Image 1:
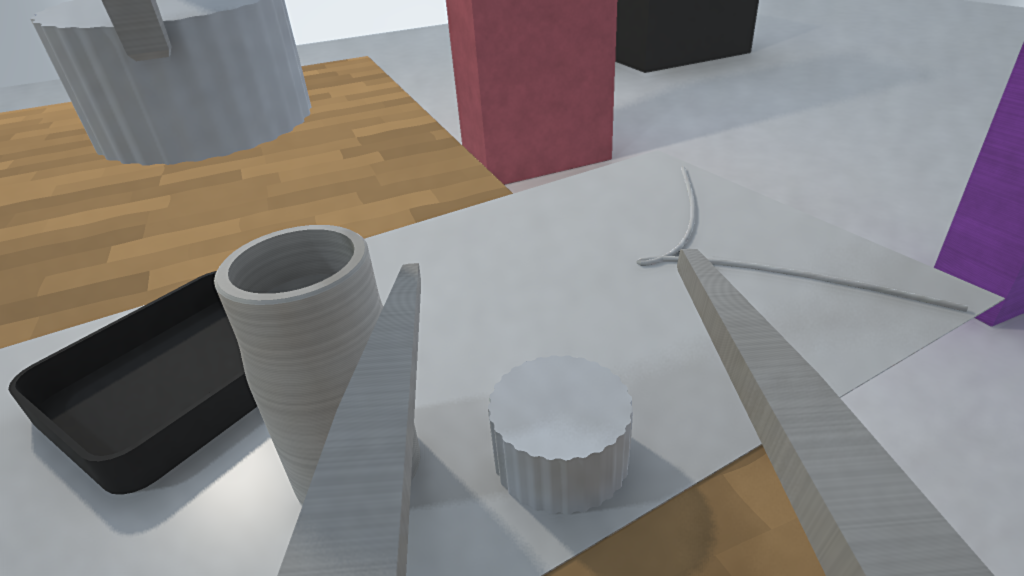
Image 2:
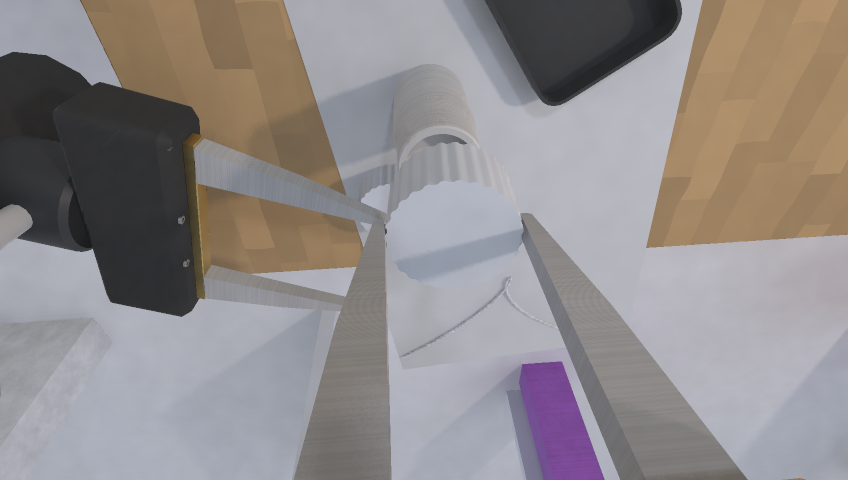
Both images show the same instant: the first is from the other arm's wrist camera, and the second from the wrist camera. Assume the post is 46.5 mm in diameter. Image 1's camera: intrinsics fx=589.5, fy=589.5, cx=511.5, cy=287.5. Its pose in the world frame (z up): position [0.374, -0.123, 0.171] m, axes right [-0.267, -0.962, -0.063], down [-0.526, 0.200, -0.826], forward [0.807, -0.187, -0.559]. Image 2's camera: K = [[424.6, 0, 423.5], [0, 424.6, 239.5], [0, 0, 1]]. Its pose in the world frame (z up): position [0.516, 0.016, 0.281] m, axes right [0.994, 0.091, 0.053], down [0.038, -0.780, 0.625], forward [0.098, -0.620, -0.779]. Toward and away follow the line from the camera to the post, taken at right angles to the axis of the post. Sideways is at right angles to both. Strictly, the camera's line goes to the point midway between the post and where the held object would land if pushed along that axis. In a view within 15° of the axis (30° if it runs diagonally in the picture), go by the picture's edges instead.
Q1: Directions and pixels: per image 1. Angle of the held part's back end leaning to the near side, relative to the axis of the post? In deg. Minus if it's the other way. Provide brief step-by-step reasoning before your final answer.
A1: If it were straight, the held part would be seen about 75° from end-on
It's seen about 73° from end-on
Its back end leans 75 - 73 = 2° to the near side, so its leading end points to the far side
So: 2
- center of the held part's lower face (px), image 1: (208, 121)
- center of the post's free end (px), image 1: (292, 258)
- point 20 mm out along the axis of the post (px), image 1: (274, 200)
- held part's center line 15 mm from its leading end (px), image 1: (186, 63)
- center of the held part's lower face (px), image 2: (449, 197)
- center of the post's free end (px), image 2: (440, 167)
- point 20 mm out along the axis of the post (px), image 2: (444, 186)
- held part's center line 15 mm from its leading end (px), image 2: (451, 217)
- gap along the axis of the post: 45.1 mm
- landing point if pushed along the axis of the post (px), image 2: (441, 150)
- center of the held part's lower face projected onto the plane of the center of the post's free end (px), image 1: (259, 266)
